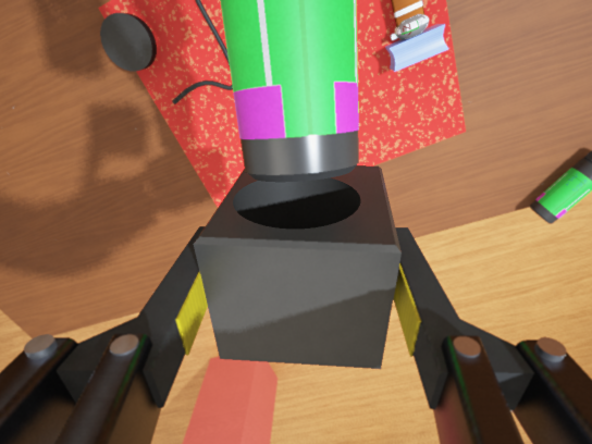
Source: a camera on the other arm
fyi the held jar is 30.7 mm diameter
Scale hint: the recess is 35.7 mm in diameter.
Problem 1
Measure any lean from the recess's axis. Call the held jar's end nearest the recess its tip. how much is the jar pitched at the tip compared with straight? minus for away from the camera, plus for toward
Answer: +13°
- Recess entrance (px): [297, 197]
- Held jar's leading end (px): [302, 172]
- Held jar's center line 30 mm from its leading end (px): [292, 45]
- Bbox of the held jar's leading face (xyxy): [253, 165, 351, 182]
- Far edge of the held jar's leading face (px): [302, 166]
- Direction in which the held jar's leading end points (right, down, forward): [0.07, 0.92, 0.38]
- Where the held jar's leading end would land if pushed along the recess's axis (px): [302, 196]
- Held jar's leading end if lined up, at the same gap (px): [296, 173]
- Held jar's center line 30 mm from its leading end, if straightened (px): [300, 43]
